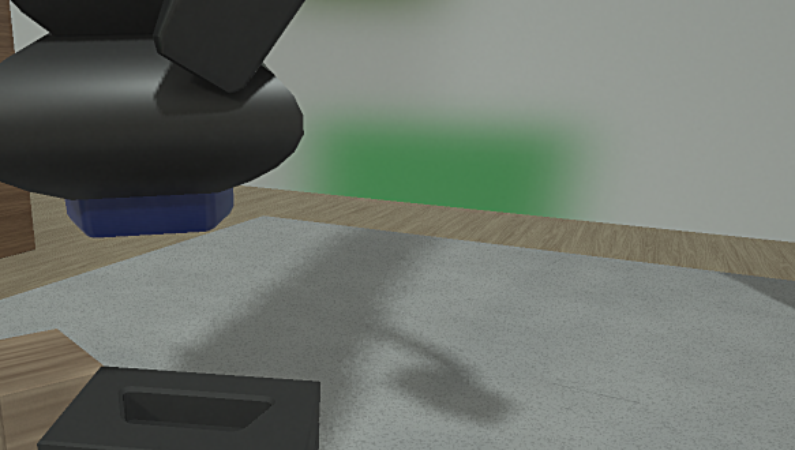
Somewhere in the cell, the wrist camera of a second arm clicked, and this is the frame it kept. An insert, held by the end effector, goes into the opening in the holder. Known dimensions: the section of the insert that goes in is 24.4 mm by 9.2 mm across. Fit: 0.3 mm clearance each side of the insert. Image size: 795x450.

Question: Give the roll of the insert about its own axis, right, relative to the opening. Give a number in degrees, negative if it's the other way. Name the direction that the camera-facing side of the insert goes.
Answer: 16
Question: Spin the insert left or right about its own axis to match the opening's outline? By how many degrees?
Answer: left, 16 degrees
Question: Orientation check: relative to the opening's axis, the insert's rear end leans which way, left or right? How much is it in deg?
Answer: left, 1 degree
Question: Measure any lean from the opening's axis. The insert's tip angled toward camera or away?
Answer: away
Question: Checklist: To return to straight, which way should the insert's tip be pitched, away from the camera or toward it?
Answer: The tip should be pitched 3° toward the camera.
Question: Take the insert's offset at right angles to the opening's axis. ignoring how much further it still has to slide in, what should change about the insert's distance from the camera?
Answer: make it closer
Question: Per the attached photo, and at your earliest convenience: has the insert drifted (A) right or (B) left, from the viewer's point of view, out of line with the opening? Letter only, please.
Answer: B
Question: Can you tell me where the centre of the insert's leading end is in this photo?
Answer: [151, 224]
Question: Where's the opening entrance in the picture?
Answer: [190, 408]
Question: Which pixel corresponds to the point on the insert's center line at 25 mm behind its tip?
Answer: [131, 37]
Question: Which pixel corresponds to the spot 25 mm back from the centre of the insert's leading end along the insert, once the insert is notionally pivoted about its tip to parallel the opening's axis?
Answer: [136, 36]
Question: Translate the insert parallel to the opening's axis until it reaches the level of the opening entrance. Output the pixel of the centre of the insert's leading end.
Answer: [166, 400]
